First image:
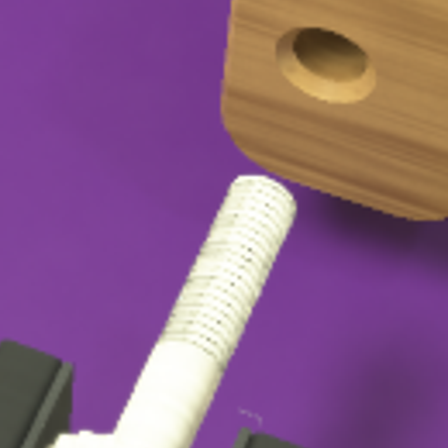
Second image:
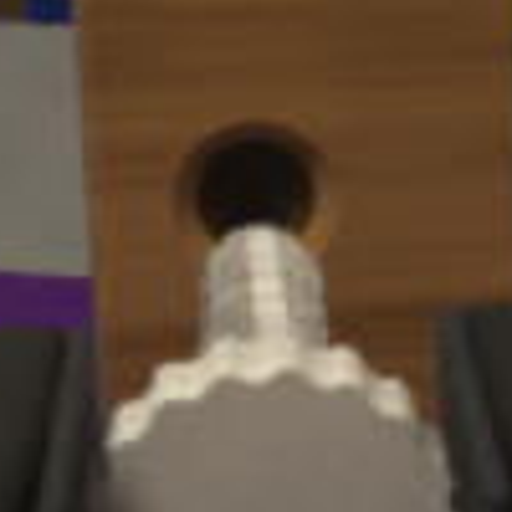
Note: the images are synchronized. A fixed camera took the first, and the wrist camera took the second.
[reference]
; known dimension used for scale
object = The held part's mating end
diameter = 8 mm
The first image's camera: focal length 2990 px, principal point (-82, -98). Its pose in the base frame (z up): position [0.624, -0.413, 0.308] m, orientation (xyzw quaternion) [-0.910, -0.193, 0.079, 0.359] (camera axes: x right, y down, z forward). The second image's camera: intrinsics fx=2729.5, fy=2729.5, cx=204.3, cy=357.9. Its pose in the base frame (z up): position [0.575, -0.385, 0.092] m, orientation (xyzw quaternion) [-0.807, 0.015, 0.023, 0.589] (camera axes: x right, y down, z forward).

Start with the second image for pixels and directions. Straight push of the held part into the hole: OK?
Yes. It's lined up and straight, so guide it straight in.
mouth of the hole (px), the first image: (325, 65)
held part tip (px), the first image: (264, 198)
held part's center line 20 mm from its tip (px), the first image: (201, 334)
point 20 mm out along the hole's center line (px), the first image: (267, 190)
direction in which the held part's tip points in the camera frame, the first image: [0.41, -0.67, 0.62]
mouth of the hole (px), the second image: (255, 203)
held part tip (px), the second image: (260, 282)
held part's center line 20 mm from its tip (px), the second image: (265, 378)
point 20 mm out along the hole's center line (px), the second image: (260, 278)
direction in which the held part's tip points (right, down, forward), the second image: [0.01, -0.31, 0.95]
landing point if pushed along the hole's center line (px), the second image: (255, 202)
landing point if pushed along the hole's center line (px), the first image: (325, 64)
